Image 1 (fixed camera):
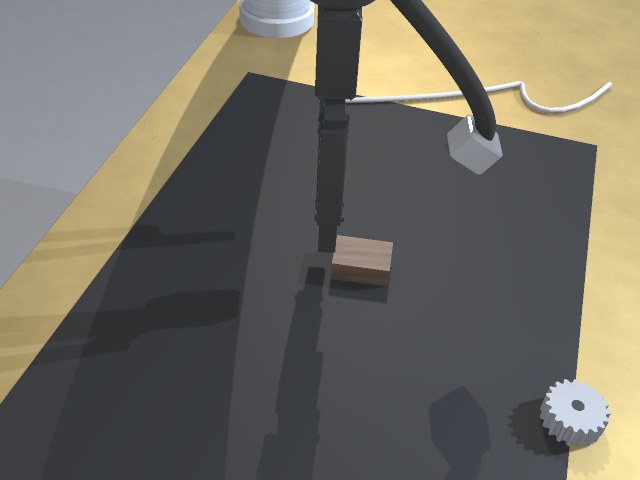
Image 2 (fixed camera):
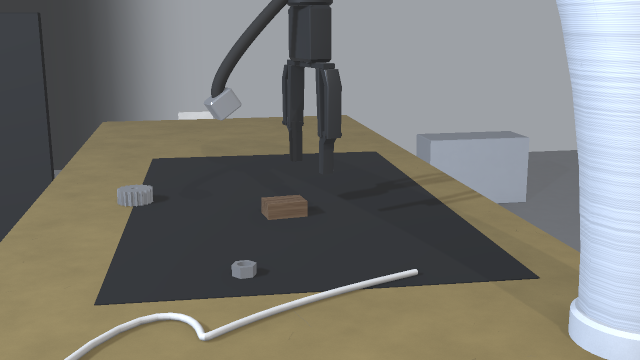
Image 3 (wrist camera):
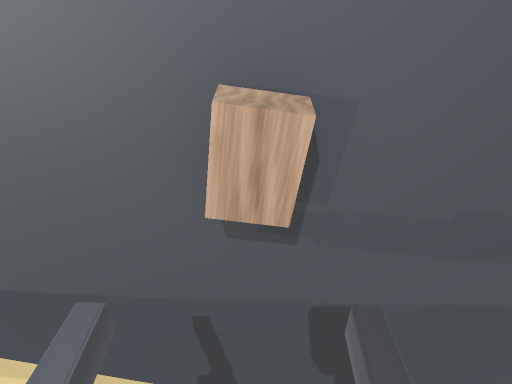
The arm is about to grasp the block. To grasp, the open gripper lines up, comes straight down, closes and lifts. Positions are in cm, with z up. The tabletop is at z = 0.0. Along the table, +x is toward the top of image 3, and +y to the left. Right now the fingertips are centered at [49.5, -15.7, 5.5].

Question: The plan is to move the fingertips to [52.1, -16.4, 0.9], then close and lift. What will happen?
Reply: It's held firmly, and lifts cleanly.

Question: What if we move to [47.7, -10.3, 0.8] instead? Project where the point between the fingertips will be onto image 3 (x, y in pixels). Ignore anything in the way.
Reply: [121, 250]

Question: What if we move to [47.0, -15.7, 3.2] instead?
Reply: [236, 306]

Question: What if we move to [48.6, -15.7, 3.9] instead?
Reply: [233, 296]

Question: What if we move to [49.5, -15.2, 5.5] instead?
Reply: [214, 316]

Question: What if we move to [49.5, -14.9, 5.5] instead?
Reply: [204, 318]

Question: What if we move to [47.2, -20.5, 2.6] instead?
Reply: [354, 293]

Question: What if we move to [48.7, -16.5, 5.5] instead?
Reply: [257, 334]

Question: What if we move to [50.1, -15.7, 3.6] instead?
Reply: [232, 258]
